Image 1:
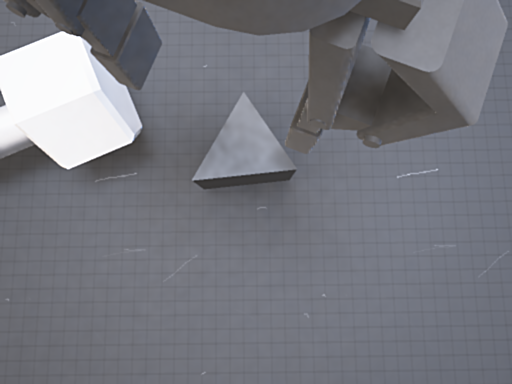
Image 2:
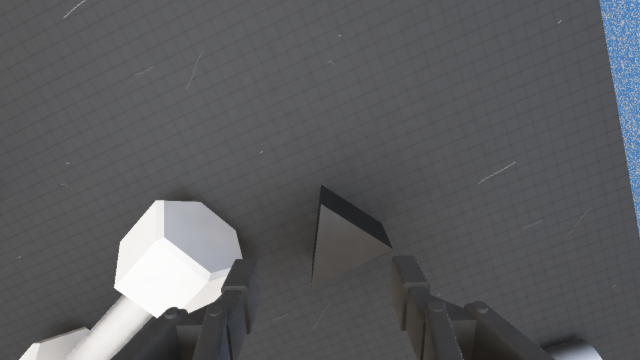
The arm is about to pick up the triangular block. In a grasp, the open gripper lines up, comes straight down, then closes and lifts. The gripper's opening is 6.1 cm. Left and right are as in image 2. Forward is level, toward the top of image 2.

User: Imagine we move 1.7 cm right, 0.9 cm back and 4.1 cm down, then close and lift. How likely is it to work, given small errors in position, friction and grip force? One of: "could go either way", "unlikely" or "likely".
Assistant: could go either way

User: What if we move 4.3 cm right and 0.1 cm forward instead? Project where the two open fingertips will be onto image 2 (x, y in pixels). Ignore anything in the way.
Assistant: (351, 279) and (483, 276)

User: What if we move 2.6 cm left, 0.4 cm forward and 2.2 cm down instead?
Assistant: (216, 249) and (331, 247)
